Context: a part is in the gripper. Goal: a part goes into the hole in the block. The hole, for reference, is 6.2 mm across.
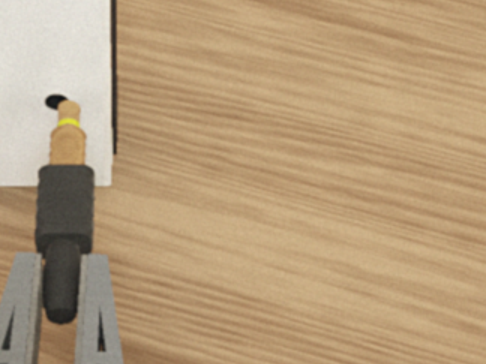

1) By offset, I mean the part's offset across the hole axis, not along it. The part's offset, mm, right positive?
3 mm
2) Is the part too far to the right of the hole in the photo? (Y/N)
Y
